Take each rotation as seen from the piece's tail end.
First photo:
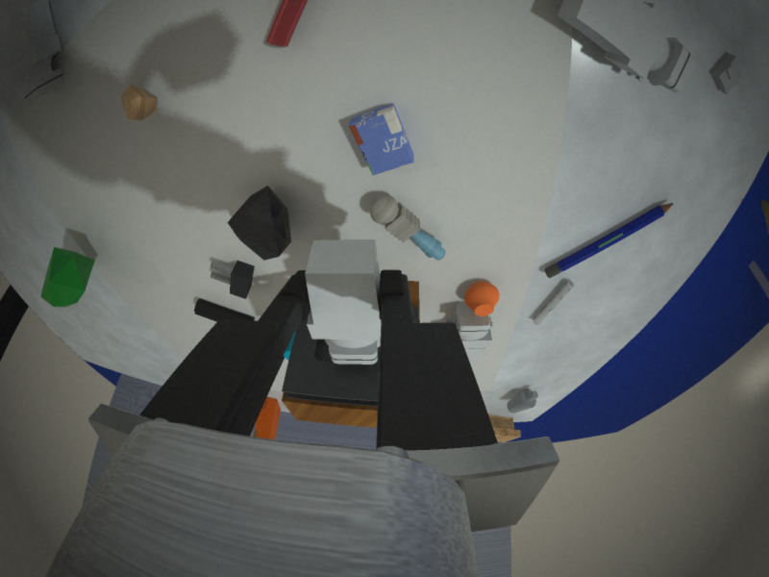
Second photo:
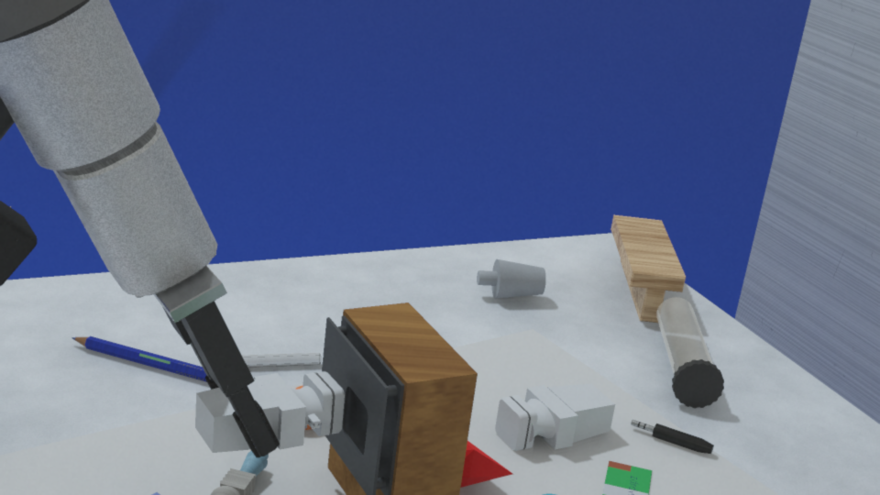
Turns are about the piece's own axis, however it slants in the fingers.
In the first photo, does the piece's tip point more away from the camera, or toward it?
away
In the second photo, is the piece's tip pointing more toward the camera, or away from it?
away
